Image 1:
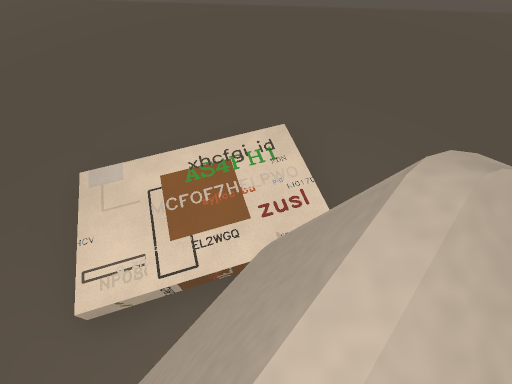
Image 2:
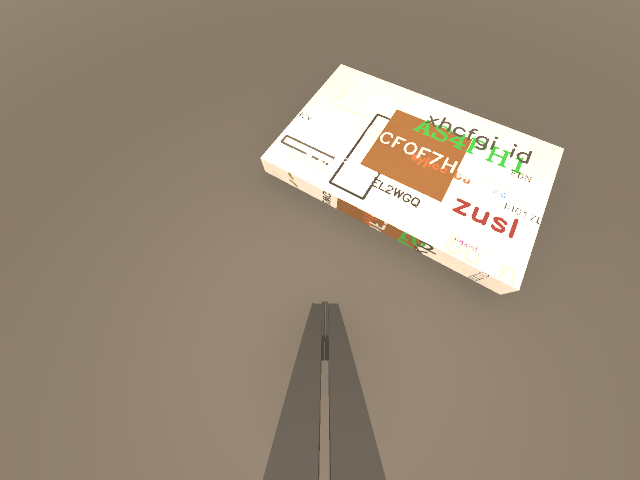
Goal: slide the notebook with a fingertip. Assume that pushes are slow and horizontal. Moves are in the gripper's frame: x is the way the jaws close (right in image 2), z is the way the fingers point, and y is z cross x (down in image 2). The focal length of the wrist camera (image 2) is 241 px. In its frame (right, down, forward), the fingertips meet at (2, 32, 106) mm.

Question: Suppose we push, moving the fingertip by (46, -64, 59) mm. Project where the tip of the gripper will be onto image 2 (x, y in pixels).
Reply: (407, 154)

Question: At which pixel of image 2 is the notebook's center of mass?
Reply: (407, 160)

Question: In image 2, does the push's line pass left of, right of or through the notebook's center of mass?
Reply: Through it

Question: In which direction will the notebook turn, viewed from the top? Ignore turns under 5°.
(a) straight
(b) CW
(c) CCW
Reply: a

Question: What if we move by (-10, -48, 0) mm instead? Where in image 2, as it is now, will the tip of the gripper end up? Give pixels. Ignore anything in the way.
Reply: (298, 206)

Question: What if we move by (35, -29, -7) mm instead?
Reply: (420, 260)
